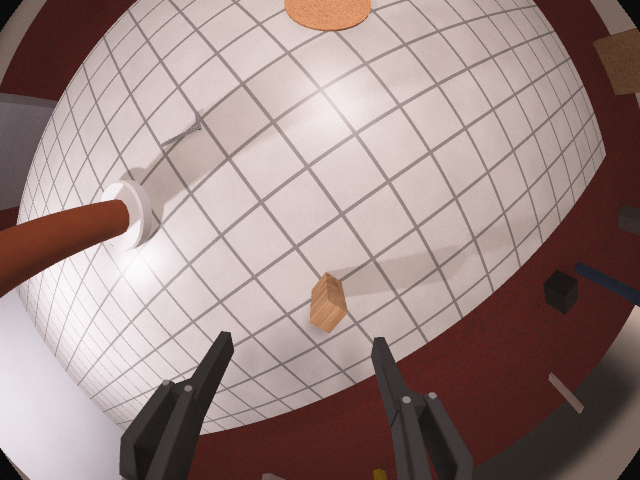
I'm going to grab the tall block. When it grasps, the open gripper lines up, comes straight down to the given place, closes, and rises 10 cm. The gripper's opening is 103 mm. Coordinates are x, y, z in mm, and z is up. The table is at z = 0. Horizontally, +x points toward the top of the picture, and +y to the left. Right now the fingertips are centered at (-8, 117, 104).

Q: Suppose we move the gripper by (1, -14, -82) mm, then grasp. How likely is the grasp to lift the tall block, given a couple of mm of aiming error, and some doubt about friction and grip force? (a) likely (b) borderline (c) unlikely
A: a

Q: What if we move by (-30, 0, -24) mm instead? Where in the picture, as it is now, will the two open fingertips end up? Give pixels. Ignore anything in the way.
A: (246, 352) and (363, 356)

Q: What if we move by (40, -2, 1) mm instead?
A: (224, 296) and (381, 301)

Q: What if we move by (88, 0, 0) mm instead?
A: (214, 224) and (384, 228)

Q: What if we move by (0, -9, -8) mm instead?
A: (246, 337) and (382, 340)

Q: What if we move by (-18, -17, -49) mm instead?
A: (268, 326) and (377, 328)

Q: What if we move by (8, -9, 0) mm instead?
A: (242, 335) and (385, 338)

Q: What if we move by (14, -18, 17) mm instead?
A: (247, 343) and (406, 345)
